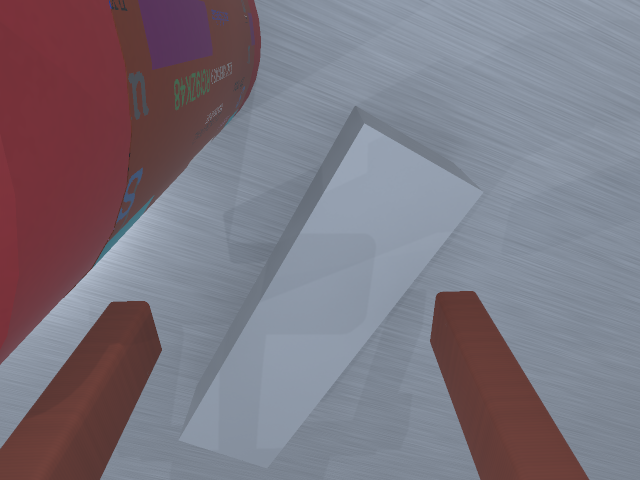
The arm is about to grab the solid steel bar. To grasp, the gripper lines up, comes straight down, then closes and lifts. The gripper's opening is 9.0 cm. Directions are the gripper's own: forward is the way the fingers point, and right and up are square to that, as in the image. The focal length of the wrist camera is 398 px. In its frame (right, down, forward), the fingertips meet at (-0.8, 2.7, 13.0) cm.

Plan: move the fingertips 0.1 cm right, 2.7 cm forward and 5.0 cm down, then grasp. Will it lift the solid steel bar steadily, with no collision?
No.

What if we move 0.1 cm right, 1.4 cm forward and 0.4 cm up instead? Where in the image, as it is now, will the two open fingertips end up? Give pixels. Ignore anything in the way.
(170, 292) and (426, 284)
